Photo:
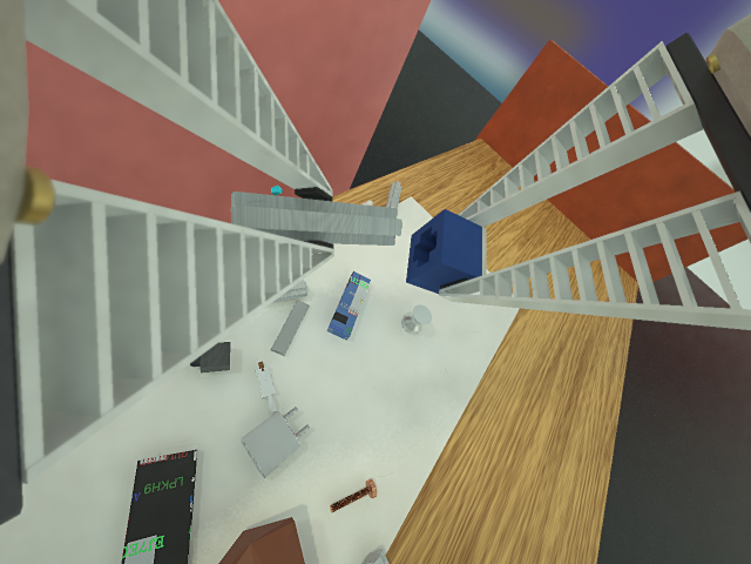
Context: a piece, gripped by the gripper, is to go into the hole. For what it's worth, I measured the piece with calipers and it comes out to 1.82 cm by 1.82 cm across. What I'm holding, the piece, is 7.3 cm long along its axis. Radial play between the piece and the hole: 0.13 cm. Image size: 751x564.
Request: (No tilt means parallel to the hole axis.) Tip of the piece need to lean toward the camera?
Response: Yes
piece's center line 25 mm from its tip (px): (346, 223)

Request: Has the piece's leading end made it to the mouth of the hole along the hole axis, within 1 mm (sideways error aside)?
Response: no
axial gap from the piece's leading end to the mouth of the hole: 19.6 mm

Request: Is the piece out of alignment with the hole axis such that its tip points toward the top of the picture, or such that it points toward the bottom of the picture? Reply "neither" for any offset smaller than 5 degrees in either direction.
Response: up

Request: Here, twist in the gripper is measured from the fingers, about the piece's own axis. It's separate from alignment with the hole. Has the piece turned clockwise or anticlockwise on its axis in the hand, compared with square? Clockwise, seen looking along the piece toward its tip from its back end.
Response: clockwise

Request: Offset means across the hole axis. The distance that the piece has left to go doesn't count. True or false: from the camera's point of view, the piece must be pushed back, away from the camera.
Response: False

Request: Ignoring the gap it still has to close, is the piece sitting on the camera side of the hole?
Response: No

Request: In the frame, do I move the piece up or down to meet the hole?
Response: down

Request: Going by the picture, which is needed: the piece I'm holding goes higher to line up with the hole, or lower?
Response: lower
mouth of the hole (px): (424, 247)
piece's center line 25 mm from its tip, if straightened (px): (347, 207)
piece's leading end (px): (392, 227)

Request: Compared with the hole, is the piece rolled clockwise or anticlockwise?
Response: clockwise

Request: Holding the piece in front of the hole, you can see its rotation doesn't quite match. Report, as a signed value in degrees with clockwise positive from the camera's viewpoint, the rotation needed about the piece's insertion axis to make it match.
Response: -28 degrees
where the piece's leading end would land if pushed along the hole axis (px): (424, 240)
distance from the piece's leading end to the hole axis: 4.3 mm
